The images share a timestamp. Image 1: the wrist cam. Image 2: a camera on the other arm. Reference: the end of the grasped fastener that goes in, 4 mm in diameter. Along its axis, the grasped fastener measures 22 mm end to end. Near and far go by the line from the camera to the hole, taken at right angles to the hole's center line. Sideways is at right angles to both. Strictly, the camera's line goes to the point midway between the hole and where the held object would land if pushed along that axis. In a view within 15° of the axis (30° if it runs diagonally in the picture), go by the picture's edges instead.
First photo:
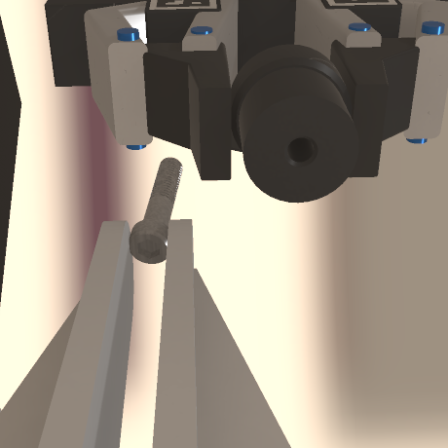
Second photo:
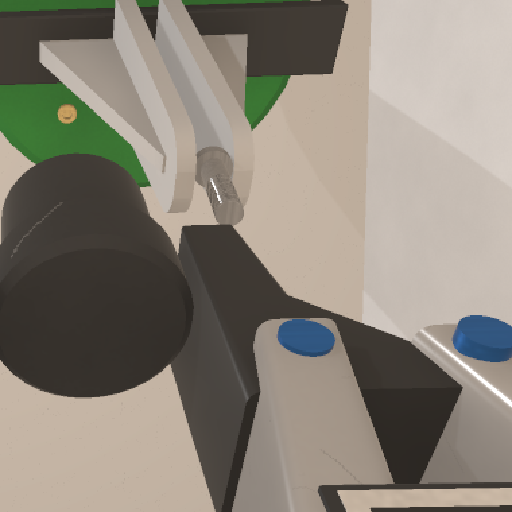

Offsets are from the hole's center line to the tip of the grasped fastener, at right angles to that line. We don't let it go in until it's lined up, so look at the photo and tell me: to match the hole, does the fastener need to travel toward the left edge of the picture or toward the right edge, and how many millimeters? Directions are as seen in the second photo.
Toward the left edge, 20 mm
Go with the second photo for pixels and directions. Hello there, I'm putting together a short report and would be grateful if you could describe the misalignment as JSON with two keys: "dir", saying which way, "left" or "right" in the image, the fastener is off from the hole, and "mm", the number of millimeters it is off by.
{"dir": "right", "mm": 20}
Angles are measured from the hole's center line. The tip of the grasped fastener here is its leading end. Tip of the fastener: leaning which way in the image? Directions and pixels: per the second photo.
Left
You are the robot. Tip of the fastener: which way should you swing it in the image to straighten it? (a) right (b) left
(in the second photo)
a
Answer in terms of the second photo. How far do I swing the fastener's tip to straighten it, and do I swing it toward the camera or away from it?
9.1°, away from the camera
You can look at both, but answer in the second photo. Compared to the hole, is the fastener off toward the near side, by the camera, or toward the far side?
Toward the far side, 9 mm.
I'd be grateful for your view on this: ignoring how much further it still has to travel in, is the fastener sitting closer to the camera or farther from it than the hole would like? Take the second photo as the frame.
farther
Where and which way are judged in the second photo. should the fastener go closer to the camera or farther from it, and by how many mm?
closer to the camera, 9 mm
